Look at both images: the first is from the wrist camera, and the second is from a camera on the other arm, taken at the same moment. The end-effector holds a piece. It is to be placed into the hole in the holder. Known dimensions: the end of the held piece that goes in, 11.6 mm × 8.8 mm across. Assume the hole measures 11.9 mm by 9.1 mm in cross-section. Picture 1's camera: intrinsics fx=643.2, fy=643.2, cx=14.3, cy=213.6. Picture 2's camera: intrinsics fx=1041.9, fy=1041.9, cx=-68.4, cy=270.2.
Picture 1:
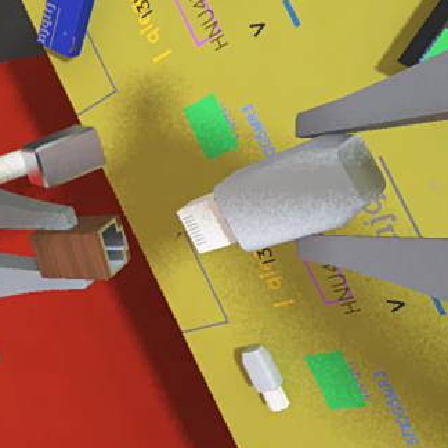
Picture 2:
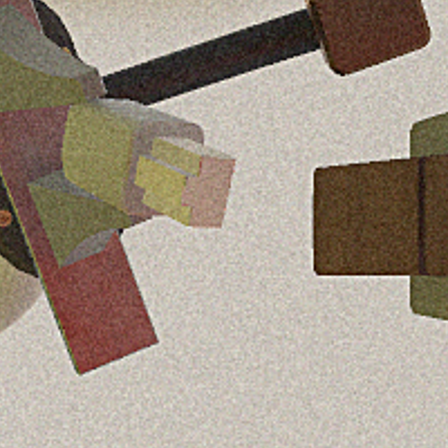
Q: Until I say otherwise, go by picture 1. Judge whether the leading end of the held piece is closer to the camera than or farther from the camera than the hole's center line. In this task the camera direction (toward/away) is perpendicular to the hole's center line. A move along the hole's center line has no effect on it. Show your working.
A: Picture 1: tip at [195, 227], hole at [113, 247]
Picture 2: tip at [212, 192], hole at [346, 222]
Let g be the gap along the axis, d the offset away from picture 1's camera, and s the offset downward in picture 1
s ≈ -4.9 mm
In picture 1 it looks 20.0 mm out along the axis: 0.82 g + 0.57 d + 0.01 s = 20.0
In picture 2 it looks -5.8 mm across the axis (down is positive): 0.37 d + 0.93 s = -5.8
Solving: g = 26.8 mm, d = -3.4 mm
Answer: Closer
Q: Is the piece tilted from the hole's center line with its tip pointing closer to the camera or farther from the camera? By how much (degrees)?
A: 16° farther
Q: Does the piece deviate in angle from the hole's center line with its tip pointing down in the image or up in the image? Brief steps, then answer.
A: Tip at [195, 227]
30 mm back along its center line: [299, 190]
If it were straight, that would be at [323, 223]
The difference has a component of 32.5 px up in the image
At about 4.74 px/mm, that's 32.5 / 4.74 = 6.9 mm
Its tail end leans asin(6.9 / 30) = 13° that way, so its tip points down in the image
Answer: Down
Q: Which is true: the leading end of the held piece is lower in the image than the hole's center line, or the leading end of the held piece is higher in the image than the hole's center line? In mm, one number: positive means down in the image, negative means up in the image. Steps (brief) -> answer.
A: Tip at [195, 227], hole at [113, 247]
Gap along the axis ≈ 26.6 mm
Pushed straight in, it lands at [105, 229]
Its miss has a component of 17.6 px up in the image
Scale that way ≈ 3.62 px/mm
Offset = 17.6 / 3.62 = 4.9 mm
Answer: -4.9
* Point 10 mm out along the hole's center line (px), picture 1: [144, 246]
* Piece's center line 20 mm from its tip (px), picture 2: [149, 163]
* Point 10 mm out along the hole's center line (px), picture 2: [289, 225]
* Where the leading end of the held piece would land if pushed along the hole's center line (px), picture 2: [352, 179]
